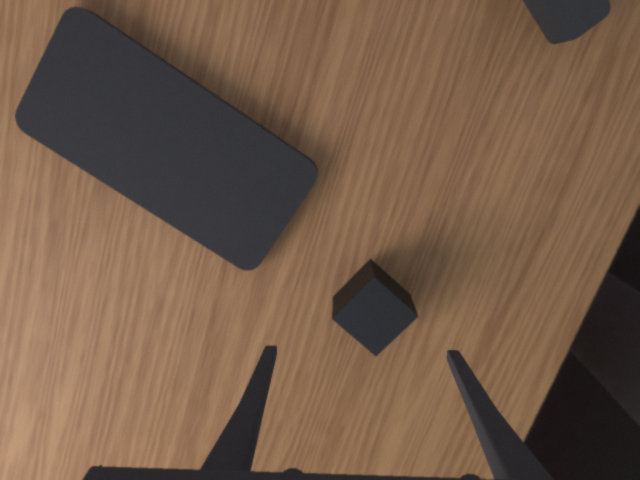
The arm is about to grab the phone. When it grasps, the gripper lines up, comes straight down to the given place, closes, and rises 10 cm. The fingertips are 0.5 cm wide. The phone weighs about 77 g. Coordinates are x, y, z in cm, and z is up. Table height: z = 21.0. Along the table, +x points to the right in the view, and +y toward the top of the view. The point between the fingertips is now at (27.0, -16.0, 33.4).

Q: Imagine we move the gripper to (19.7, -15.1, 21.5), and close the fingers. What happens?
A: A finger hits the phone on the way in.
